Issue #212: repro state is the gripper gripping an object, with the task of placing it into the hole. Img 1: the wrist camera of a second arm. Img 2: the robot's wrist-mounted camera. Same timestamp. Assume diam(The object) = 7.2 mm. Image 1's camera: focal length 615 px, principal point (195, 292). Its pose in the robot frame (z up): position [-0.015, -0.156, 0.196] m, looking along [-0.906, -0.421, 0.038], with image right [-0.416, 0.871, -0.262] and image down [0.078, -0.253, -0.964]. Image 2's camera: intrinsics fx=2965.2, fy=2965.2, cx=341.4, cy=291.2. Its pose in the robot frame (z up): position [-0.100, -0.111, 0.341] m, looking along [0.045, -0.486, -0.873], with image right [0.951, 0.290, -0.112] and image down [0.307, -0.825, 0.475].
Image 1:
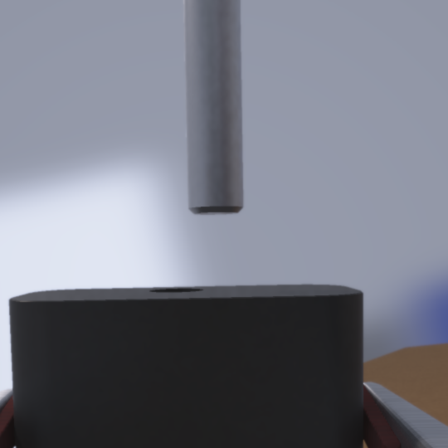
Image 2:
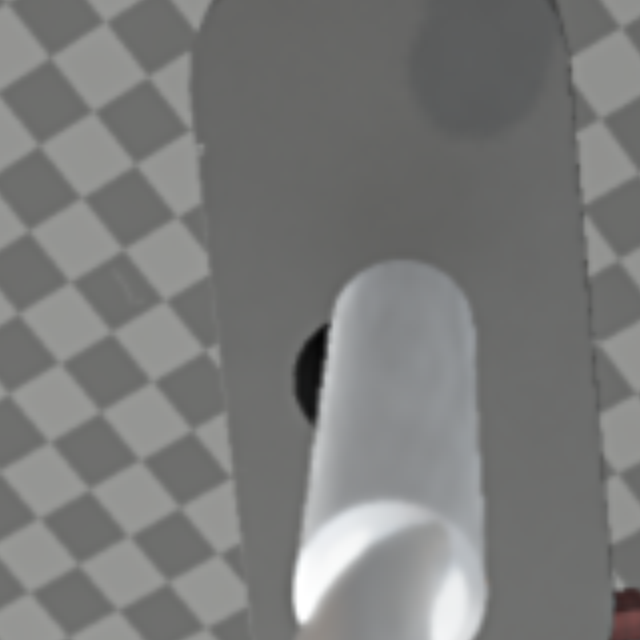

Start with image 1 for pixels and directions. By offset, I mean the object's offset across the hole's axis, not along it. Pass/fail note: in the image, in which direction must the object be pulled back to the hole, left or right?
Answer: Left
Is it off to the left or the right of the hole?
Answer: right
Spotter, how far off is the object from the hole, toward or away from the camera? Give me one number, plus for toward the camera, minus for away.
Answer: +3.1 mm
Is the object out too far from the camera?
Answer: No
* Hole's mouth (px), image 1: (176, 290)
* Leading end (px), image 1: (215, 213)
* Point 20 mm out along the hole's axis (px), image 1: (172, 141)
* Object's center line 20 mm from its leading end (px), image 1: (212, 55)
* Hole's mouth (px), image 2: (360, 380)
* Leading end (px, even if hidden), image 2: (402, 325)
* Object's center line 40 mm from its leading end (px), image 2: (390, 586)
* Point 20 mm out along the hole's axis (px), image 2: (349, 490)
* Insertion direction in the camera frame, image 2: [0.03, -0.24, 0.97]
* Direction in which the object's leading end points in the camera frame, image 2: [0.03, -0.24, 0.97]
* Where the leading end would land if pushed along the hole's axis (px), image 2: (404, 278)
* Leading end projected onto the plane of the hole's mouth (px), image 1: (217, 291)
